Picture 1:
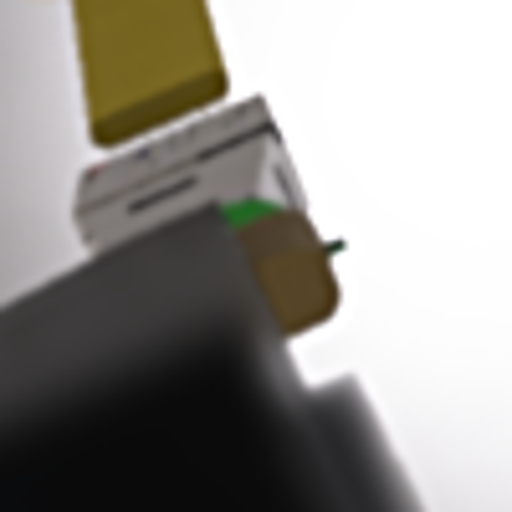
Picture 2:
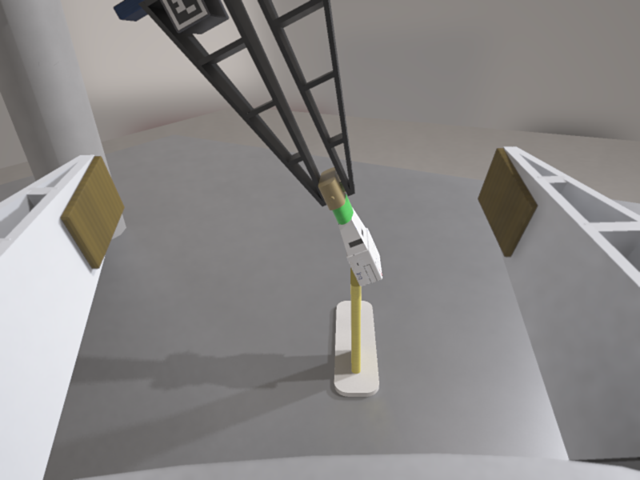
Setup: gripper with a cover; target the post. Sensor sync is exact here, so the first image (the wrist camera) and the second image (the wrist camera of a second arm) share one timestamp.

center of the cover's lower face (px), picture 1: [188, 170]
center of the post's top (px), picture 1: [160, 111]
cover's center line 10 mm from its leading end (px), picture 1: [190, 190]
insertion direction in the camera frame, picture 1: [-0.12, -0.64, 0.76]
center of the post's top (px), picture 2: [355, 276]
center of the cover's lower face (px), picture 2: [370, 270]
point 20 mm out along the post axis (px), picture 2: [355, 246]
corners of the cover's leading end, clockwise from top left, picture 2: [359, 261], [379, 254], [382, 279], [360, 287]
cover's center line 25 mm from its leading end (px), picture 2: [353, 234]
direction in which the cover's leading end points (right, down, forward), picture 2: [0.41, 0.83, 0.37]
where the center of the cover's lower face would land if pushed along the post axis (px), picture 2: [370, 275]
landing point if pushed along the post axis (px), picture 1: [184, 154]

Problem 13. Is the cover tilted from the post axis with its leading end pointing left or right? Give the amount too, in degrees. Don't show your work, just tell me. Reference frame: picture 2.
22° right

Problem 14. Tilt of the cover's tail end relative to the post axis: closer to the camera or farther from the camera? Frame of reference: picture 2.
farther

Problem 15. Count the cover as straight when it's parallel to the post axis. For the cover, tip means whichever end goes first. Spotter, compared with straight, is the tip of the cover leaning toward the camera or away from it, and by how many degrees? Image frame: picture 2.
Toward the camera, 2°

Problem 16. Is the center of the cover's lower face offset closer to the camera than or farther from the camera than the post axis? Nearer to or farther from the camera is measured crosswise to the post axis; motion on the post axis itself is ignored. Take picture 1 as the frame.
farther

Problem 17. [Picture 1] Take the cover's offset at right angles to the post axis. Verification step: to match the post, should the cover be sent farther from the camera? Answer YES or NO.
NO

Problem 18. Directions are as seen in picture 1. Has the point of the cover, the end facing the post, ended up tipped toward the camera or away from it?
Away from it

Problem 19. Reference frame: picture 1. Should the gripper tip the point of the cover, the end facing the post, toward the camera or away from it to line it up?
Toward the camera
